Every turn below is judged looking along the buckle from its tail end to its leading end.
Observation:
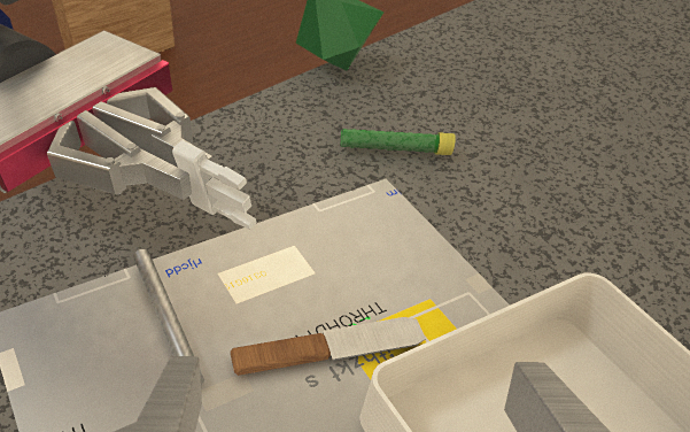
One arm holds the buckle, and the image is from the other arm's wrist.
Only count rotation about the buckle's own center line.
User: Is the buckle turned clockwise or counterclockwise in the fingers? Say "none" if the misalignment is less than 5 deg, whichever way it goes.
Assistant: Clockwise
